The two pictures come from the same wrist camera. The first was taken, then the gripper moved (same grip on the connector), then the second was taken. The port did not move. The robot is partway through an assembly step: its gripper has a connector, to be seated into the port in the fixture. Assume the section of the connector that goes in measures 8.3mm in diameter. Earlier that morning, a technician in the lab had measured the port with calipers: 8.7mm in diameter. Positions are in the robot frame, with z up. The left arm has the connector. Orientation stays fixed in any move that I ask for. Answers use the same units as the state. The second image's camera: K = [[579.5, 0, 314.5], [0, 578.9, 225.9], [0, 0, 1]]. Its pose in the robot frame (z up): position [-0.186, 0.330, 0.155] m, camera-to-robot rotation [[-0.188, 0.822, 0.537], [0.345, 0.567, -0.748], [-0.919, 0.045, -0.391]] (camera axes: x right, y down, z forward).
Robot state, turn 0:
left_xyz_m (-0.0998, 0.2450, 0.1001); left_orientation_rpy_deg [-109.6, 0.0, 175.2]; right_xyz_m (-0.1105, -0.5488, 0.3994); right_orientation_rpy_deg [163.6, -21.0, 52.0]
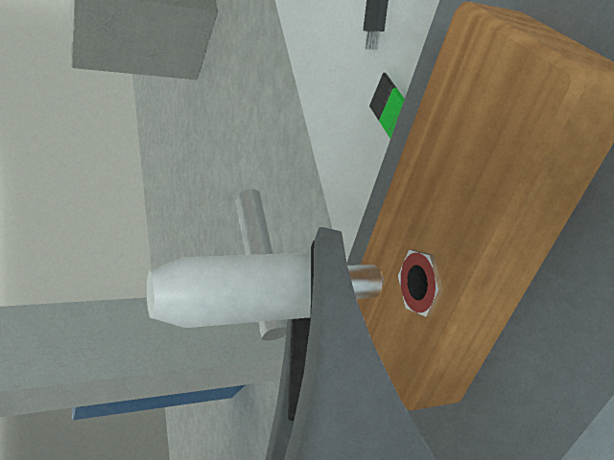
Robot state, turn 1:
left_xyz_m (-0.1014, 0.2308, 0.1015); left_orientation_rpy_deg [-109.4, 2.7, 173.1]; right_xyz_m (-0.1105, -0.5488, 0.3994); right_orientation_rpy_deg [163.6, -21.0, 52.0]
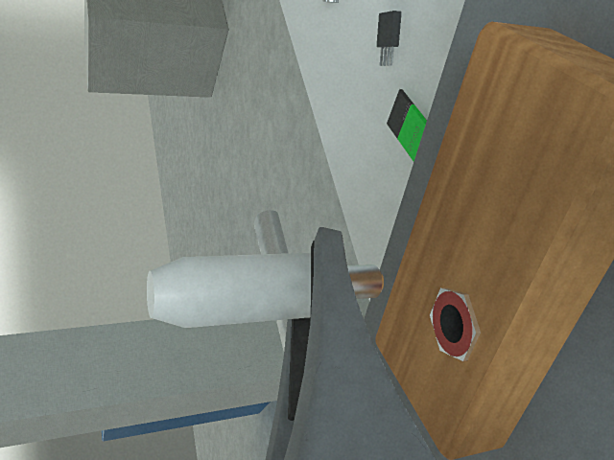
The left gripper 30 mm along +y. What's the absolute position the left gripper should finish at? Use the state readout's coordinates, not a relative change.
(-0.1014, 0.2608, 0.1015)
